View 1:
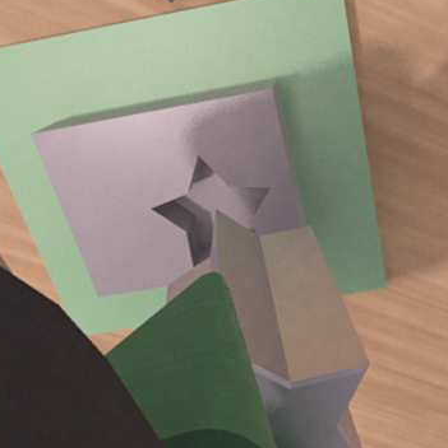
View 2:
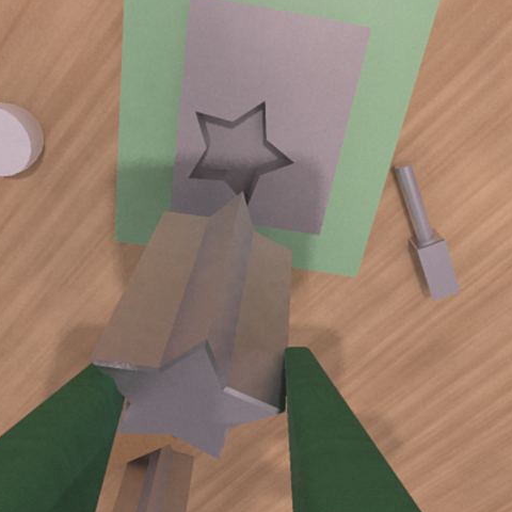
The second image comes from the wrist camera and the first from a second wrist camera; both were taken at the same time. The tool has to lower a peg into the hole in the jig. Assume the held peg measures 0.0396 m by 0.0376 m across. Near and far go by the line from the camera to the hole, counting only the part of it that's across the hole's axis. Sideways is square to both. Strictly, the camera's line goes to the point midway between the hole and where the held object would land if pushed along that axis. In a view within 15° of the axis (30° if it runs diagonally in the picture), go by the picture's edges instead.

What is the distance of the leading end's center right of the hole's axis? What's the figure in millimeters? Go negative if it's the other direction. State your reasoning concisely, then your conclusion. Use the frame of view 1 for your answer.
Leading end at [249, 273], hole at [215, 216]
Gap along the axis ≈ 46.2 mm
Pushed straight in, it lands at [264, 207]
Its miss has a component of 43.5 px right
Scale that way ≈ 2.93 px/mm
Offset = 43.5 / 2.93 = 14.8 mm
So: +14.8
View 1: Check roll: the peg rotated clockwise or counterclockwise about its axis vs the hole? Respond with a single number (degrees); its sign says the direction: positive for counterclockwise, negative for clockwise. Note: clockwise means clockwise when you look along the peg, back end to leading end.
+10
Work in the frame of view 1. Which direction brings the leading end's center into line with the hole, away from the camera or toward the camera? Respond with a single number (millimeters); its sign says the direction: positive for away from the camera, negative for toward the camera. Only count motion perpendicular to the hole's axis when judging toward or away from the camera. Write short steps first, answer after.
View 1: leading end at [249, 273], hole at [215, 216]
View 2: leading end at [224, 246], hole at [238, 153]
Let g be the gap along the axis, d the offset away from view 1's camera, and s the offset to the right in view 1
s ≈ 14.8 mm
In view 1 it looks 10.2 mm out along the axis: 0.43 g + 0.9 d - 0.08 s = 10.2
In view 2 it looks 28.3 mm out along the axis: 0.25 g - 0.49 d + 0.84 s = 28.3
Solving: g = 45.6 mm, d = -9.1 mm
So: +9.1
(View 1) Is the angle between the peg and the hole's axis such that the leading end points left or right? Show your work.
Leading end at [249, 273]
50 mm back along its center line: [270, 413]
If it were straight, that would be at [215, 412]
The difference has a component of 52.6 px right
At about 5.61 px/mm, that's 52.6 / 5.61 = 9.4 mm
Its back end leans asin(9.4 / 50) = 11° that way, so its leading end points left
So: left
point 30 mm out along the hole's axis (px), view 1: [197, 256]
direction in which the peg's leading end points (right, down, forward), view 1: [-0.19, -0.42, 0.89]
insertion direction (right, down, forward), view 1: [0.00, -0.41, 0.91]
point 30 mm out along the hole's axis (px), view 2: [234, 176]
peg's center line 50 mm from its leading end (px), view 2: [188, 384]
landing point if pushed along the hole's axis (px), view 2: [232, 196]
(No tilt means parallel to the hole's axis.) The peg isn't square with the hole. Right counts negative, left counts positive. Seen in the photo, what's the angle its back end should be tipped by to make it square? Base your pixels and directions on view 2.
-3°
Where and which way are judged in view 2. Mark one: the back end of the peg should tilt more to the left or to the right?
right
